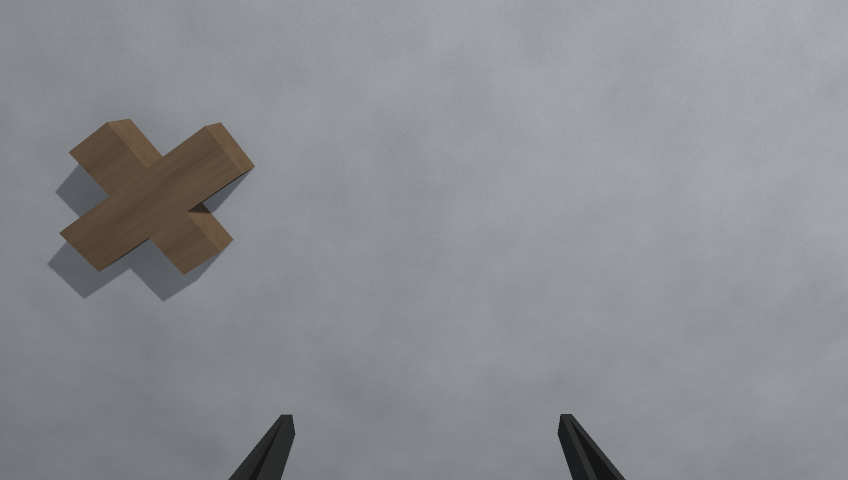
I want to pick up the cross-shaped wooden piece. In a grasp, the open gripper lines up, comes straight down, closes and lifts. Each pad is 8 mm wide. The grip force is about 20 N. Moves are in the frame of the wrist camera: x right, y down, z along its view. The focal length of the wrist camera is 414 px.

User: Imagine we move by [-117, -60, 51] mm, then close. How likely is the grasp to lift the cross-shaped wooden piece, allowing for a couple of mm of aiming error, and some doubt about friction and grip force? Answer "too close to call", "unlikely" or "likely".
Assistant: likely

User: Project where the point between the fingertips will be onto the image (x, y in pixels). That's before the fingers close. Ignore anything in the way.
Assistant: [151, 232]
